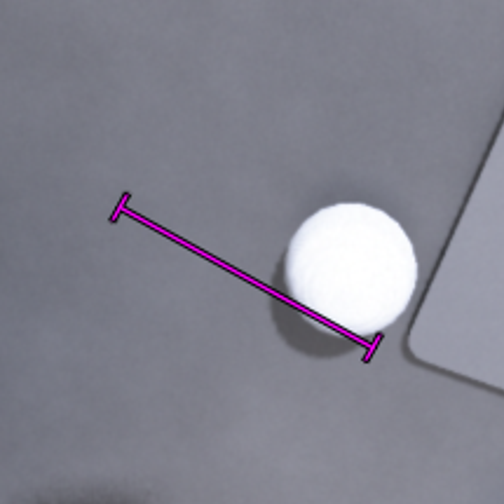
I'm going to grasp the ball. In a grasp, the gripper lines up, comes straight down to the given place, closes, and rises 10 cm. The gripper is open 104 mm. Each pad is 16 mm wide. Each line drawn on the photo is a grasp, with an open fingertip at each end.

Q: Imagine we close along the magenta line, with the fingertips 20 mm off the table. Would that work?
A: No.
